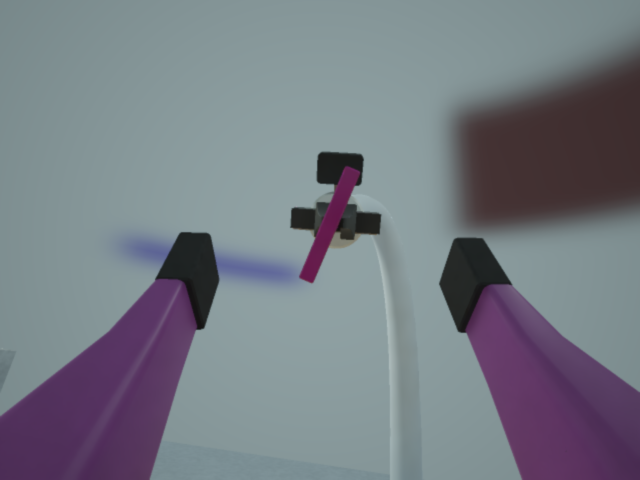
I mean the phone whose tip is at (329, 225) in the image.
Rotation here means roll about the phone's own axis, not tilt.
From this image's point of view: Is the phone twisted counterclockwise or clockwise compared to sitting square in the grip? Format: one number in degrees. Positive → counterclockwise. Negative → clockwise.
-19
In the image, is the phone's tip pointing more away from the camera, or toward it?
toward
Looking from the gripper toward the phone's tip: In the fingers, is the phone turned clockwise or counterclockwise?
counterclockwise
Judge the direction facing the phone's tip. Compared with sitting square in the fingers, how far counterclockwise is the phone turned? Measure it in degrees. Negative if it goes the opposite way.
-19
